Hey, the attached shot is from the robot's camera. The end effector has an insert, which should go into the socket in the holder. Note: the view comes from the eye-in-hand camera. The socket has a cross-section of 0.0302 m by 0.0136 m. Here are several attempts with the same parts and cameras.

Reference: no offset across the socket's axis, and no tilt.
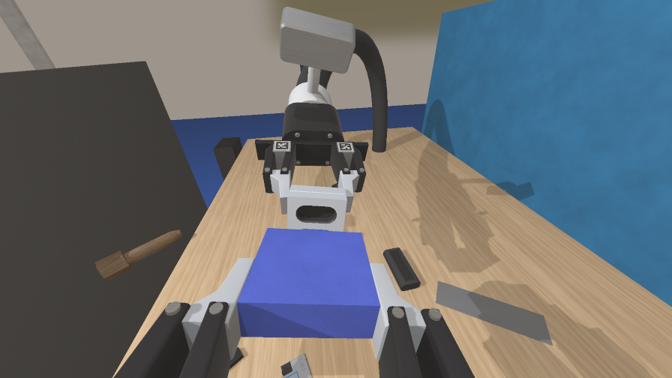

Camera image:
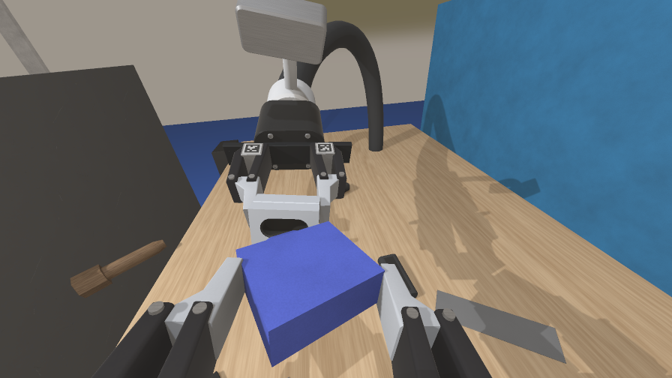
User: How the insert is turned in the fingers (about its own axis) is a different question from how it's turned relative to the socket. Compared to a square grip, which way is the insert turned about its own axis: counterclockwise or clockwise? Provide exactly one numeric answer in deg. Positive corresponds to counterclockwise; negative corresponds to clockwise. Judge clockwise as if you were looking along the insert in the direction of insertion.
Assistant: 3
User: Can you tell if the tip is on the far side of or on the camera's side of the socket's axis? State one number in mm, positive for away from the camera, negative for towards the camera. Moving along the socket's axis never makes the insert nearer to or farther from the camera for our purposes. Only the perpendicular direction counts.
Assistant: 3.6

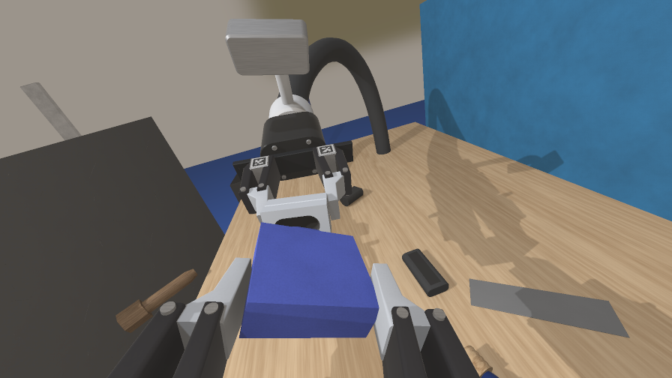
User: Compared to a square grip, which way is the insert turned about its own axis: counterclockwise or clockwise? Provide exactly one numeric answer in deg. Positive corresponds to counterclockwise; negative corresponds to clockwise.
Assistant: -13

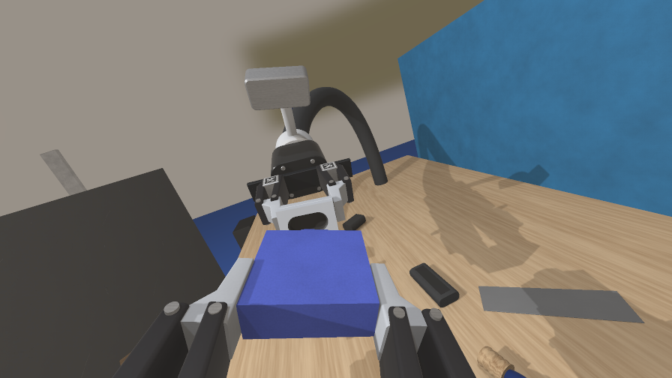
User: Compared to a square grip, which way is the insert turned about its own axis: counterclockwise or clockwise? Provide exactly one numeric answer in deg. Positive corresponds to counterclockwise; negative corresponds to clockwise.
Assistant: 3
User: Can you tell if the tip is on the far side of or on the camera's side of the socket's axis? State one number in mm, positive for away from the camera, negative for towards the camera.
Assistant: -1.4

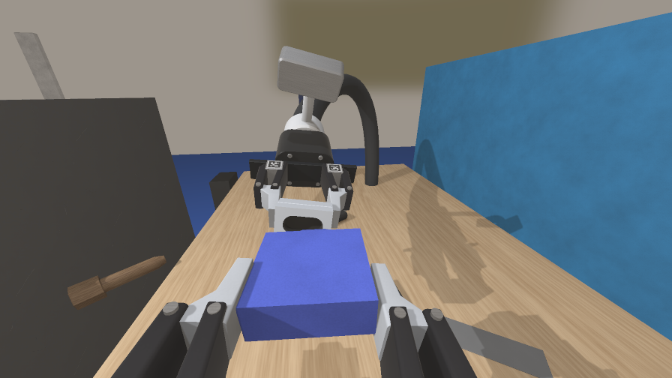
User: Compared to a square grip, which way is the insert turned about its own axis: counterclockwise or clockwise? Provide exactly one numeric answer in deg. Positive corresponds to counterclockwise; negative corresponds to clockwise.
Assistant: 7
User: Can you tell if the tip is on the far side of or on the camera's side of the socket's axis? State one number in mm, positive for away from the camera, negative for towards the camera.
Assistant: -6.9

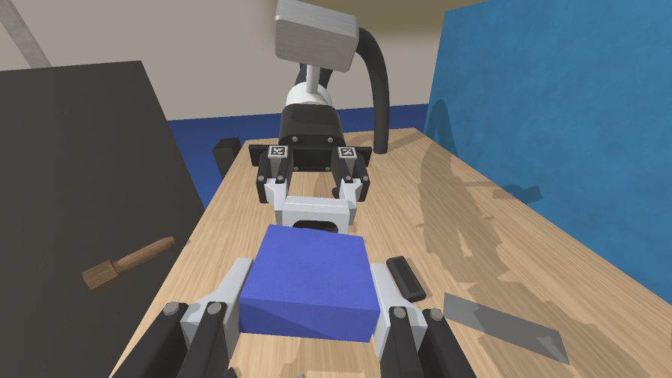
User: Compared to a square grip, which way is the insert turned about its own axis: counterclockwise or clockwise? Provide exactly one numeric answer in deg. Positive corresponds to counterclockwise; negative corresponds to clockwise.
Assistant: -6
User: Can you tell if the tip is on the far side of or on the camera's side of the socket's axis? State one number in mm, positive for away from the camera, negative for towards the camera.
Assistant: 0.0

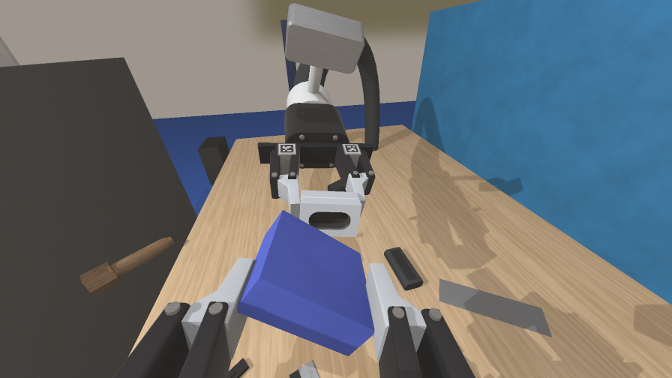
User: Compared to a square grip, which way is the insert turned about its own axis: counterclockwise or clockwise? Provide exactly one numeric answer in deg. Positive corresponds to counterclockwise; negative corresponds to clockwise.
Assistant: -30
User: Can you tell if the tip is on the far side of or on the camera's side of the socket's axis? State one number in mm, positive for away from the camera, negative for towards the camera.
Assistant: -2.0

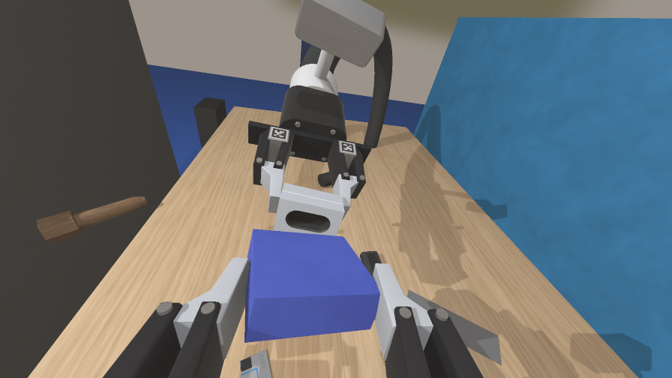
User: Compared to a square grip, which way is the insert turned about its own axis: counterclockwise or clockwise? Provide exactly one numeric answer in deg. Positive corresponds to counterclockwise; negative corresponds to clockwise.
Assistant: -12
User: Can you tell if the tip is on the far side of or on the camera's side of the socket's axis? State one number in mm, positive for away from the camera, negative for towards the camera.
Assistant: 5.9
